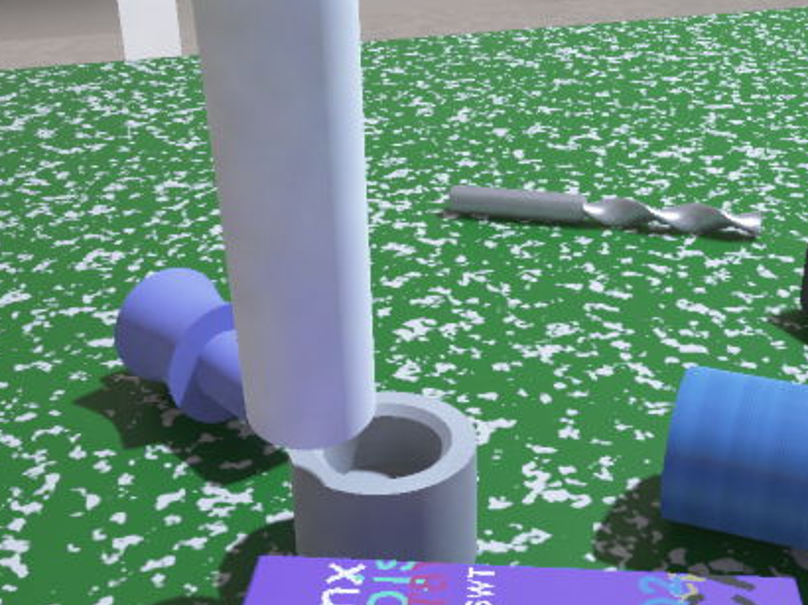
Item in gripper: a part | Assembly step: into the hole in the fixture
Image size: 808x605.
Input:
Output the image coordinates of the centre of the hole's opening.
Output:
(382,439)
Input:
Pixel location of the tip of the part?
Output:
(311,406)
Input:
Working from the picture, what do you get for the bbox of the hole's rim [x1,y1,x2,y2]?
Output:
[322, 408, 442, 473]
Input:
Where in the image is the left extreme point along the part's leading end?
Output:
(246,410)
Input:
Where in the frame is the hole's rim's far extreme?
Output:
(379,408)
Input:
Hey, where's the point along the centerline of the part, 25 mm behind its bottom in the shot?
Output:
(300,283)
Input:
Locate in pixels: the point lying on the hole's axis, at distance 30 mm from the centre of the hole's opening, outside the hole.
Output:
(376,292)
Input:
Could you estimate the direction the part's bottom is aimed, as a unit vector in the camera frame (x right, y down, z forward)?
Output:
[0.01, 0.80, 0.60]
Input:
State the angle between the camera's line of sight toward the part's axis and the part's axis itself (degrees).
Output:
50
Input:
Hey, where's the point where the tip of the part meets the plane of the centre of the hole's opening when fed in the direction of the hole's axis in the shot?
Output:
(316,481)
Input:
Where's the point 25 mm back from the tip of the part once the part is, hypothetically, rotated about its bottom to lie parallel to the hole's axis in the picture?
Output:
(301,270)
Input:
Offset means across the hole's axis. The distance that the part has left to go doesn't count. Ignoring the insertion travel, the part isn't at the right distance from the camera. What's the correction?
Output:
Move it farther from the camera.
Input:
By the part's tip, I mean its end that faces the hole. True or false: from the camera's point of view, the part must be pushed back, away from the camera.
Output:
True
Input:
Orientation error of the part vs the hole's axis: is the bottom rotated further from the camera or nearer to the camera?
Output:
Further
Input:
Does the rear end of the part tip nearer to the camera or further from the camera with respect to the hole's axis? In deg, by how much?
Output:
9° nearer
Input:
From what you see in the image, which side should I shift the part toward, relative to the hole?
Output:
The right
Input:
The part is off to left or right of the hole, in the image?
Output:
Left
